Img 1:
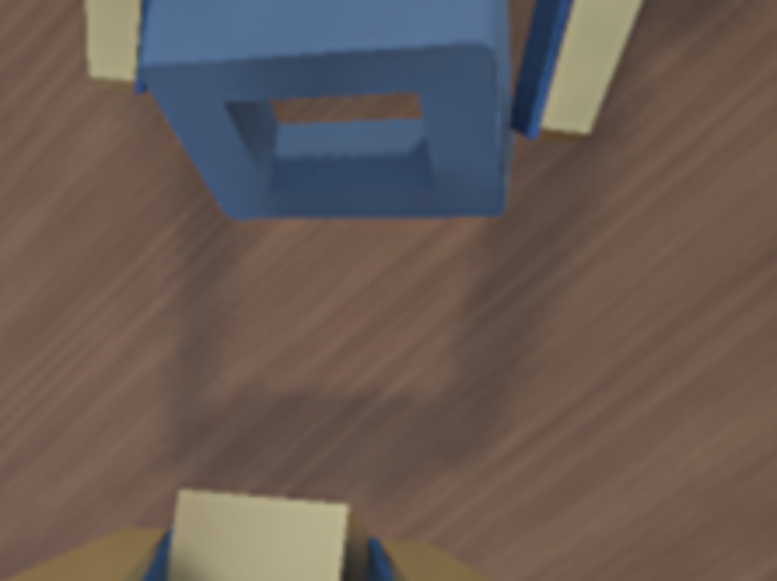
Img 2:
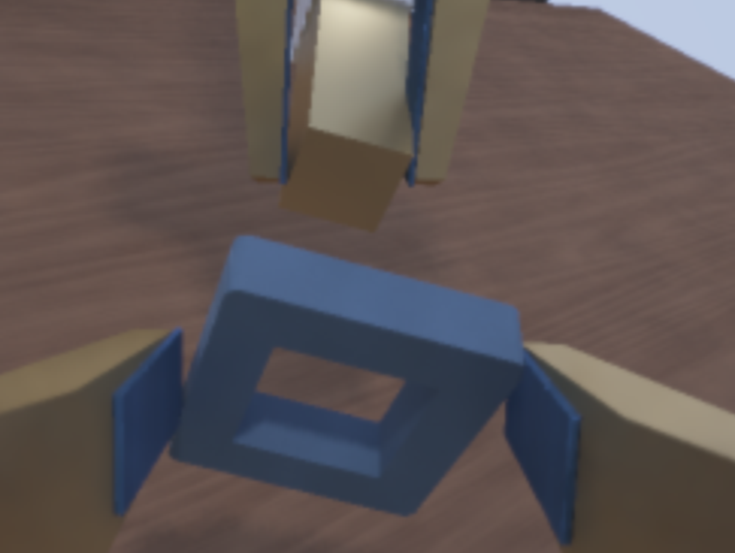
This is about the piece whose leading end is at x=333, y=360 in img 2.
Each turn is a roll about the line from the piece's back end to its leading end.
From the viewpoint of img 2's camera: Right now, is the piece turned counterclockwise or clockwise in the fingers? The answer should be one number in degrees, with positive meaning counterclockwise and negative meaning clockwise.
-18
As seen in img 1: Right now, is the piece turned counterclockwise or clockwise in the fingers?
counterclockwise
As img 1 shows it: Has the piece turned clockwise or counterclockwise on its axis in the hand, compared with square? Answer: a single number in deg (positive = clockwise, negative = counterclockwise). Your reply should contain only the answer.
-18
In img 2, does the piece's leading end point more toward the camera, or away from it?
away
